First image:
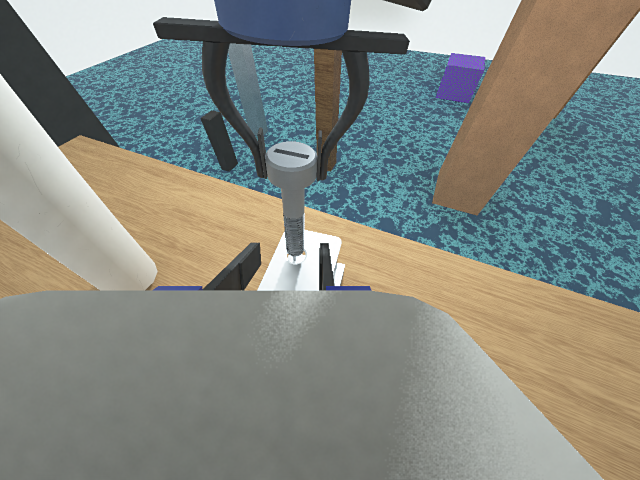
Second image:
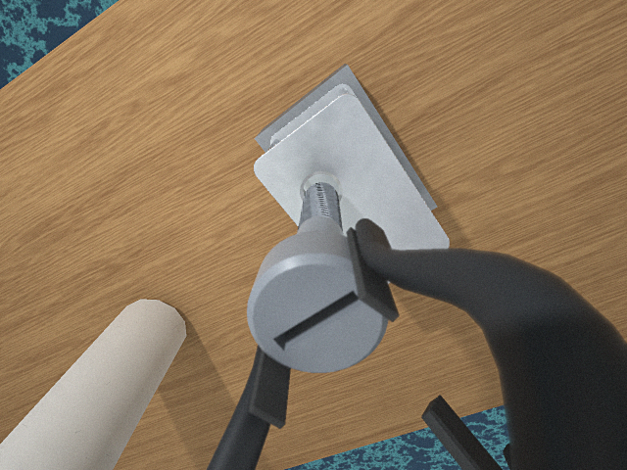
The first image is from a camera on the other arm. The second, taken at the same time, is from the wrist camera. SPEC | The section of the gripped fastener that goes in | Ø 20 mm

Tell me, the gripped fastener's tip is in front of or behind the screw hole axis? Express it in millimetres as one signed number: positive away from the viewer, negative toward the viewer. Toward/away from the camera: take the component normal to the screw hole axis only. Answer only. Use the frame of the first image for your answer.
-0.3
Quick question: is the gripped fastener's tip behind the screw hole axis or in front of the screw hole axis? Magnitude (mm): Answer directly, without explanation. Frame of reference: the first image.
In front, 0.3 mm
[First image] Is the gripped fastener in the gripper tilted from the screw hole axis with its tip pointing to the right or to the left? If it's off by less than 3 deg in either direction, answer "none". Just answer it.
Left
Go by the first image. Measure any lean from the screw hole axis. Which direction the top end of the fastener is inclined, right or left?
It is inclined to the right.
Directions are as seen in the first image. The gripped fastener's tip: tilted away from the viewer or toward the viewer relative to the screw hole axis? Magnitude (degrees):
Toward, 2 deg
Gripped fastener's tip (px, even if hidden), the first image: (295, 249)
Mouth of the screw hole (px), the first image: (296, 254)
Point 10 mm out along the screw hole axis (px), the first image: (295, 249)
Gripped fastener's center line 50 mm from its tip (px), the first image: (294, 218)
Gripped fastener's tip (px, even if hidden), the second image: (321, 198)
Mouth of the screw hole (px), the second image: (321, 192)
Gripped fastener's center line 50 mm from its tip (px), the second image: (320, 230)
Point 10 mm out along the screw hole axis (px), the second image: (320, 198)
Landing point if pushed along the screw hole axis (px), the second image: (321, 192)
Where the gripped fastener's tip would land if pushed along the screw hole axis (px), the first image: (296, 255)
